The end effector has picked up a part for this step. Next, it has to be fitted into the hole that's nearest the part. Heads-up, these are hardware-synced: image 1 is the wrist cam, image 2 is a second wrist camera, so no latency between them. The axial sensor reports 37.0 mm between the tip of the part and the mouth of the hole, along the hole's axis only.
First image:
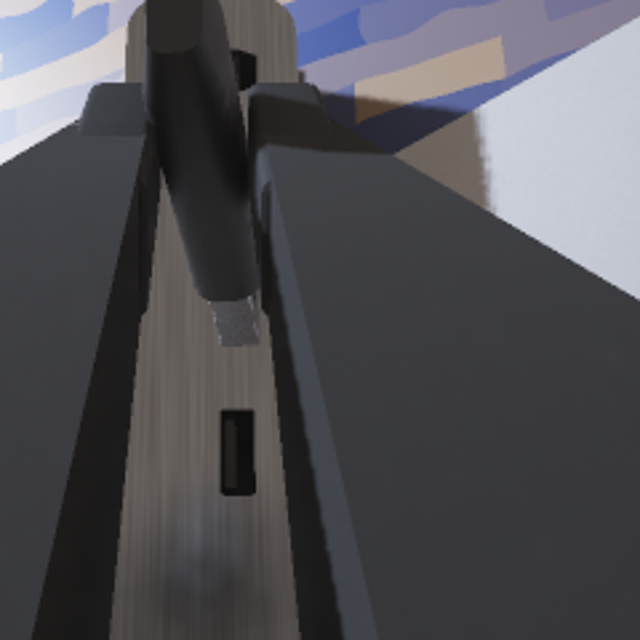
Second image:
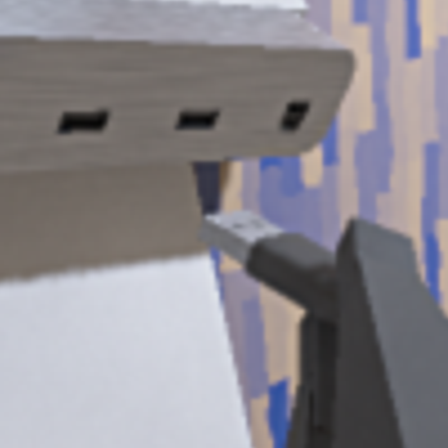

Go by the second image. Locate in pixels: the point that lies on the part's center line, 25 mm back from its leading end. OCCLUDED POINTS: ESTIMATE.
[328, 286]
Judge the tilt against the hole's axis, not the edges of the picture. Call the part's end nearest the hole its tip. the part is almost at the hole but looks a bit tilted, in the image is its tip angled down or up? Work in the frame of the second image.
its tip is angled down.
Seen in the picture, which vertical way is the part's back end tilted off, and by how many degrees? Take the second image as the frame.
Up, 8°
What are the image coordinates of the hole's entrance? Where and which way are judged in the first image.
[237, 451]
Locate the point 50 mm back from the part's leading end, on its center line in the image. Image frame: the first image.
[178, 28]
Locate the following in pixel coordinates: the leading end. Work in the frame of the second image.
[221, 223]
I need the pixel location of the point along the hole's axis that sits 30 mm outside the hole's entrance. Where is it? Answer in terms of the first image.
[241, 353]
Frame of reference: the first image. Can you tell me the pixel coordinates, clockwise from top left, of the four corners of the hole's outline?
[219, 409], [254, 409], [255, 495], [220, 495]
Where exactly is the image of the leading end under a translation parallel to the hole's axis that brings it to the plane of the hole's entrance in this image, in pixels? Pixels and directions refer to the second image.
[97, 120]
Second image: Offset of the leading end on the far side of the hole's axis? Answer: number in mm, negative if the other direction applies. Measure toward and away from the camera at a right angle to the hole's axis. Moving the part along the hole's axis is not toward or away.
2.8
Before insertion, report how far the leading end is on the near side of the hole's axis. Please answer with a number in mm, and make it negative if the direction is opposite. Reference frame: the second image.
-2.8
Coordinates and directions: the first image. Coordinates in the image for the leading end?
[240, 301]
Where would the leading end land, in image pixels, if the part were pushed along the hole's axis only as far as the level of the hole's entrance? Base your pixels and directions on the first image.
[235, 428]
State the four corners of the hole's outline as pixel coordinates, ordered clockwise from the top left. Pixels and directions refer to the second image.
[63, 111], [111, 110], [103, 132], [55, 133]
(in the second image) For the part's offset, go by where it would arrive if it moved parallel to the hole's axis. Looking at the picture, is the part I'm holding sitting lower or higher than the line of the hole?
higher
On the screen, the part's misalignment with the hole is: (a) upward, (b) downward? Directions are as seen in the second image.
(a) upward
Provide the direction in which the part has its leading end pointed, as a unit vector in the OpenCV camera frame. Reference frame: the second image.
[-0.70, -0.48, 0.53]
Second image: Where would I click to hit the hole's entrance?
[83, 122]
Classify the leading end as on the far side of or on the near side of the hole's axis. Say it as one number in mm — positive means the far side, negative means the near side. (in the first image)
3.3
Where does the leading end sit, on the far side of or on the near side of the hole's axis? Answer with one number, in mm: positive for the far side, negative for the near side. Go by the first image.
3.3
